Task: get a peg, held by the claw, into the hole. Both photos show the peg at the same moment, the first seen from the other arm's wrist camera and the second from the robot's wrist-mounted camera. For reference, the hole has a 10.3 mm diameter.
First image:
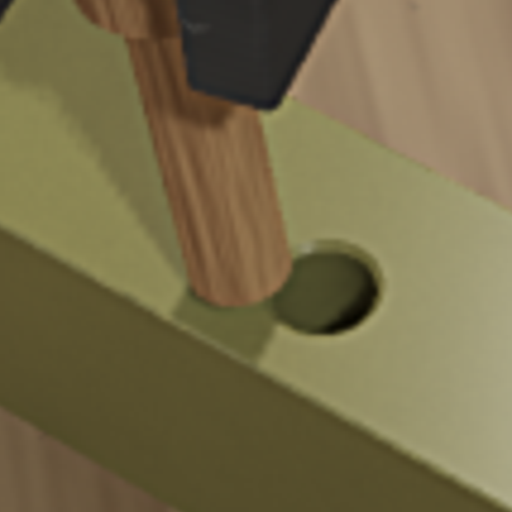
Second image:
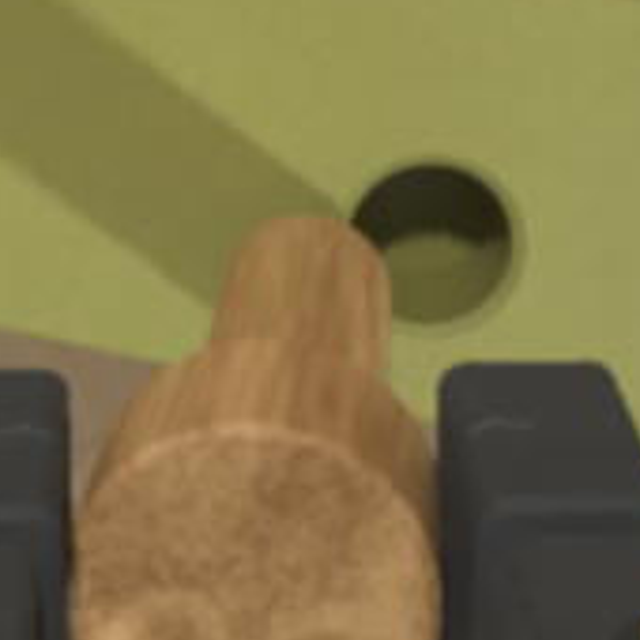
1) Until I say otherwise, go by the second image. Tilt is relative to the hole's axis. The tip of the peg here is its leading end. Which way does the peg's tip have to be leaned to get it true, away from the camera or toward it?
Toward

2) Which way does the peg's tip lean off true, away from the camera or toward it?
Away

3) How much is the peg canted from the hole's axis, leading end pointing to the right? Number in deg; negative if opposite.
4

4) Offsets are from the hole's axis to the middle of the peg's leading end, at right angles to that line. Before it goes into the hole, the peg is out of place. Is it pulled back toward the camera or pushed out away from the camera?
Pushed out

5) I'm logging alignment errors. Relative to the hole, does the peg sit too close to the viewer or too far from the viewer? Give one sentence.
It sits too far from the viewer.
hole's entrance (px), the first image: (323, 287)
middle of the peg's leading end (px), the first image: (239, 265)
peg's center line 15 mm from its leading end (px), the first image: (214, 160)
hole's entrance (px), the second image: (429, 248)
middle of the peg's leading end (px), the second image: (306, 295)
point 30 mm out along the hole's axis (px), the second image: (466, 407)
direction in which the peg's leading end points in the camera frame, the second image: [0.10, -0.27, 0.96]
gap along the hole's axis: 2.8 mm
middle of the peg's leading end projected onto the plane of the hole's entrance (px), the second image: (305, 282)
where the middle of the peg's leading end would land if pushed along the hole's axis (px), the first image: (242, 283)

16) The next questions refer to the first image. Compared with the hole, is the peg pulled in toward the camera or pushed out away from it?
Pushed out

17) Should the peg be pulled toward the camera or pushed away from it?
pulled
